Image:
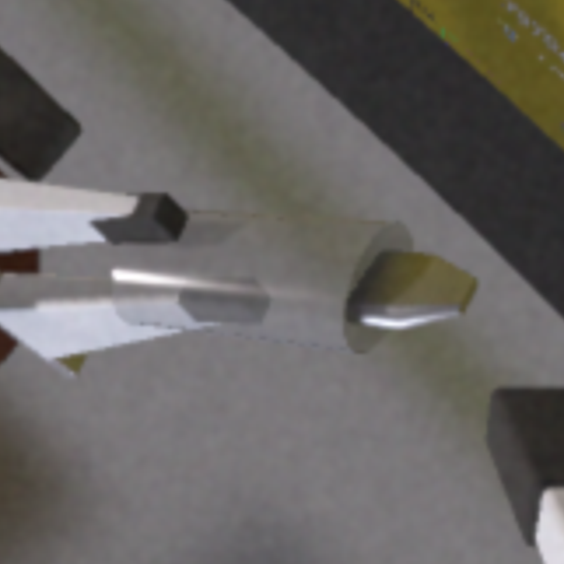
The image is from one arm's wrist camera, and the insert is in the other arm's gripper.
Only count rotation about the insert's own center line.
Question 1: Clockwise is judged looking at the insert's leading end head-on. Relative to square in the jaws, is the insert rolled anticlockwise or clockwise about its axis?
clockwise
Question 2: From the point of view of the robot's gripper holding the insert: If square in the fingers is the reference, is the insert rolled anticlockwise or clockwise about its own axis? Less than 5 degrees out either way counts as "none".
anticlockwise
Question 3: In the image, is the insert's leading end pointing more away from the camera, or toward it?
toward
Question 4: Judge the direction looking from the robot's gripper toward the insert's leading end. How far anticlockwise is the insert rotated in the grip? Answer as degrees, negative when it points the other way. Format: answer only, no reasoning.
+20
